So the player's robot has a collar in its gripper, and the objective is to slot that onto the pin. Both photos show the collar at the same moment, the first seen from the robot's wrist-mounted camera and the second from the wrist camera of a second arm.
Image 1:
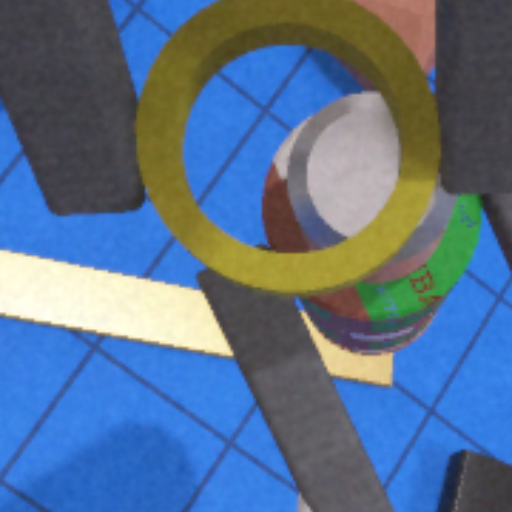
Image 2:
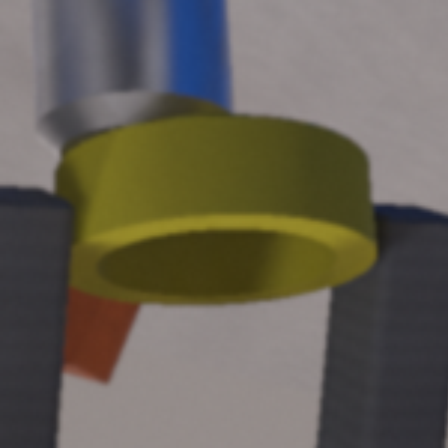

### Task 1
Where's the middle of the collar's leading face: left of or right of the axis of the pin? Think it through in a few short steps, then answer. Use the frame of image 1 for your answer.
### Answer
Leading end at (292, 154), pin at (373, 176)
Gap along the axis ≈ 0.5 mm
Pushed straight on, it lands at (292, 155)
Its miss has a component of 80.6 px left
Scale that way ≈ 10.42 px/mm
Offset = 80.6 / 10.42 = 7.7 mm
Final answer: Left
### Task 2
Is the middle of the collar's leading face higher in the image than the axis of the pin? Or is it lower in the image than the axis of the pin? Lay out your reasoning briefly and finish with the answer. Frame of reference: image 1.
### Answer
Leading end at (292, 154), pin at (373, 176)
Gap along the axis ≈ 0.5 mm
Pushed straight on, it lands at (292, 155)
Its miss has a component of 19.9 px up in the image
Scale that way ≈ 10.49 px/mm
Offset = 19.9 / 10.49 = 1.9 mm
Final answer: Higher
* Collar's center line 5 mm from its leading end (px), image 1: (291, 145)
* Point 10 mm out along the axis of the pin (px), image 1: (373, 158)
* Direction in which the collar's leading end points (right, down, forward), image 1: [-0.11, -0.07, 0.99]
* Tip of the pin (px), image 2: (137, 151)
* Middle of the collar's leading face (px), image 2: (213, 171)
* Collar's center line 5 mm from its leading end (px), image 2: (215, 225)
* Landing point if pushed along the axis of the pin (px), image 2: (212, 165)
